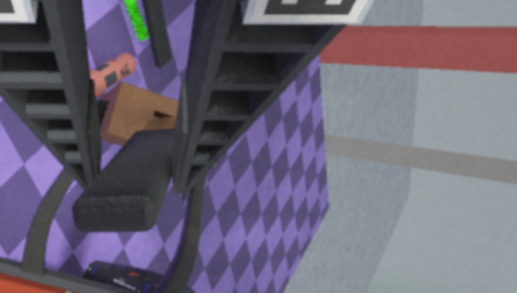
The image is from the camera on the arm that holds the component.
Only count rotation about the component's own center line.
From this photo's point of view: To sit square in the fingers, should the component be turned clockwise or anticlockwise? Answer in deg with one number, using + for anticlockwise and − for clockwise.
-6
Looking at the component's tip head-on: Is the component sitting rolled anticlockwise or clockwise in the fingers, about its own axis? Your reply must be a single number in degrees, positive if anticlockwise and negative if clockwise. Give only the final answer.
-6
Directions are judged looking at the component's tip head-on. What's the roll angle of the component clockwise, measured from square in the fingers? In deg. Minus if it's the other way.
6
